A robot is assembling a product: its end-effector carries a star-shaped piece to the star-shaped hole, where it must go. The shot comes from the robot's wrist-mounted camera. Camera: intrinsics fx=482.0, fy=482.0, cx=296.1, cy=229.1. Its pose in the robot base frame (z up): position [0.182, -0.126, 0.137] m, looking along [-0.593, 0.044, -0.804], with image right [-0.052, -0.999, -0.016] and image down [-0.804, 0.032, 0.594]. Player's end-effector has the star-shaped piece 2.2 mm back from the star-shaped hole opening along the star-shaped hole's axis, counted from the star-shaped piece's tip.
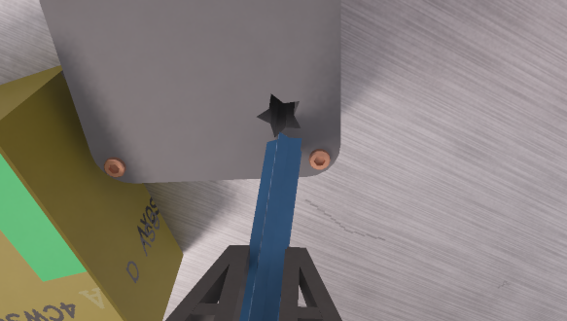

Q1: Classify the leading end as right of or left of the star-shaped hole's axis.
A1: right
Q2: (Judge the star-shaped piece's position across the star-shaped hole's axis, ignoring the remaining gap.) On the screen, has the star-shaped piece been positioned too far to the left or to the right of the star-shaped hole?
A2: It has been positioned too far to the right.
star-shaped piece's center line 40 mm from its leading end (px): (263, 295)
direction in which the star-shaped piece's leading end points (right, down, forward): [0.11, -0.89, 0.44]
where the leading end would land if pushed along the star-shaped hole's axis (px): (286, 139)
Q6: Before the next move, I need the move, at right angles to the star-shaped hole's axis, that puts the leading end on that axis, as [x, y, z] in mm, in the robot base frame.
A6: [6.3, 1.1, 0.0]
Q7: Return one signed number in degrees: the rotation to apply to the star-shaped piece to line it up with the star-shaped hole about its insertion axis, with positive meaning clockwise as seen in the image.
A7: -4
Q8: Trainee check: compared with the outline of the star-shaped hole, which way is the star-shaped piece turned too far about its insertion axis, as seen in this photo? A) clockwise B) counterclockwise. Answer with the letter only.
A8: A
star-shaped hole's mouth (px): (280, 115)
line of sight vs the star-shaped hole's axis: 23°
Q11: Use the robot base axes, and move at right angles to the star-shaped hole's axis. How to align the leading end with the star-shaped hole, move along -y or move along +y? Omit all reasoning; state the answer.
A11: +y
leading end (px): (286, 143)
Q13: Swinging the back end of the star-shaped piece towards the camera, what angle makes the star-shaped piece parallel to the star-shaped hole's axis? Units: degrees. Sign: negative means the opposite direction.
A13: +28
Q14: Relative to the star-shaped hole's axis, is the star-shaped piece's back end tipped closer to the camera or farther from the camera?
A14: farther
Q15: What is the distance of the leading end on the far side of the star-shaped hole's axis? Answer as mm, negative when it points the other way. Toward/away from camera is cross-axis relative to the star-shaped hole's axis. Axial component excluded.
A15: +6
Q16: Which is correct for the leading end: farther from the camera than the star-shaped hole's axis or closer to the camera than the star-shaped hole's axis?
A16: farther
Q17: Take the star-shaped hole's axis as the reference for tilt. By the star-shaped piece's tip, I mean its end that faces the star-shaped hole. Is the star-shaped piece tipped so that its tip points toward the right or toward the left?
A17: Its tip points toward the right.
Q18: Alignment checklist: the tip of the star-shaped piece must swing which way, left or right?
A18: left
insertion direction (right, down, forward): [0.02, -0.59, 0.80]
